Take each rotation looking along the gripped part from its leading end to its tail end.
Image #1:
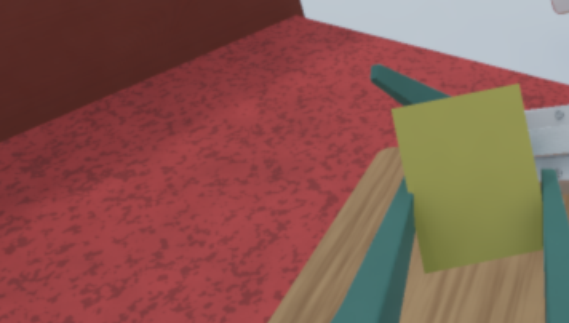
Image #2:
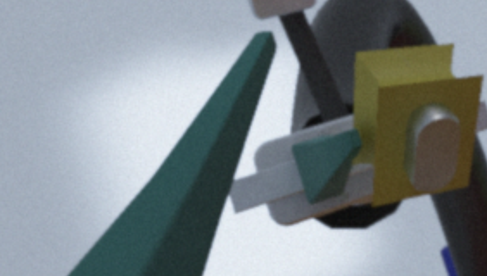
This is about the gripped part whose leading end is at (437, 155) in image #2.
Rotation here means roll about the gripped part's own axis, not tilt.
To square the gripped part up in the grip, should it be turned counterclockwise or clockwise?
counterclockwise

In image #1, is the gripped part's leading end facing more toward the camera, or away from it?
away
